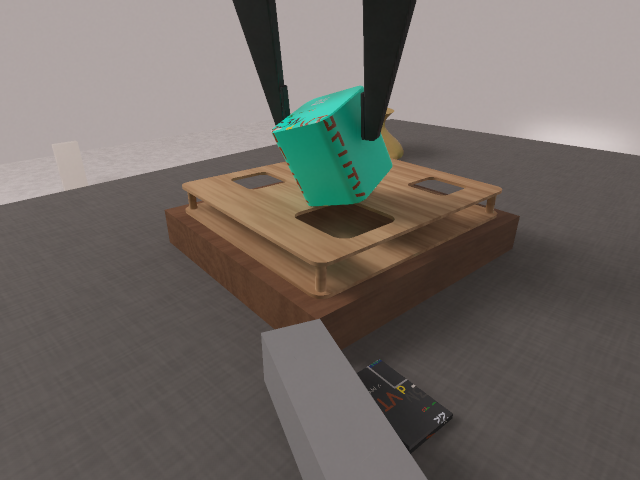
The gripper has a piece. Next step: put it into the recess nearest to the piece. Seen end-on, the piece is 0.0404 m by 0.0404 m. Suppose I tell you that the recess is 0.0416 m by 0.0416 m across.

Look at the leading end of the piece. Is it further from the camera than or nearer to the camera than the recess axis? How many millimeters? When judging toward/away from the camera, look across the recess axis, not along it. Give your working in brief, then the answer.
Leading end at (350, 185), recess at (344, 217)
Gap along the axis ≈ 11.5 mm
Pushed straight in, it lands at (349, 204)
Its miss has a component of 12.5 px further from the camera
Scale that way ≈ 0.68 px/mm
Offset = 12.5 / 0.68 = 18.4 mm
So: Further, 18.4 mm
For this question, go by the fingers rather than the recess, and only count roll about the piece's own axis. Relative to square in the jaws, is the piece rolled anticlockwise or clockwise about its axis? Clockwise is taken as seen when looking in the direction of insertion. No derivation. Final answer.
Clockwise
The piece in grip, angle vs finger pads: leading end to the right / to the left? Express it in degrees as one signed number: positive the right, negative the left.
18
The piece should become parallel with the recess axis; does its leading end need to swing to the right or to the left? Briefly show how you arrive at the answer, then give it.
Leading end at (350, 185)
30 mm back along its center line: (328, 136)
If it were straight, that would be at (352, 130)
The difference has a component of 23.4 px to the left
At about 1.92 px/mm, that's 23.4 / 1.92 = 12.2 mm
Its back end leans asin(12.2 / 30) = 24° that way, so its leading end points to the right
So: Left
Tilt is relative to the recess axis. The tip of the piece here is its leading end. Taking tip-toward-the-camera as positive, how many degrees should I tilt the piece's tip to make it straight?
7 degrees
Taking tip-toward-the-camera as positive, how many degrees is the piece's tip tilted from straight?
-7 degrees
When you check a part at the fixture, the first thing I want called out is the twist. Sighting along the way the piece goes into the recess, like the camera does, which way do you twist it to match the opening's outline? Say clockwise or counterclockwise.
clockwise
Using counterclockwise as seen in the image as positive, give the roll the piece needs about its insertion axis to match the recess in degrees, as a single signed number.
-13
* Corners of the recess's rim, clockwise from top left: (288, 215), (345, 197), (400, 219), (342, 241)
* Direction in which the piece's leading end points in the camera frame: [0.41, 0.79, 0.47]
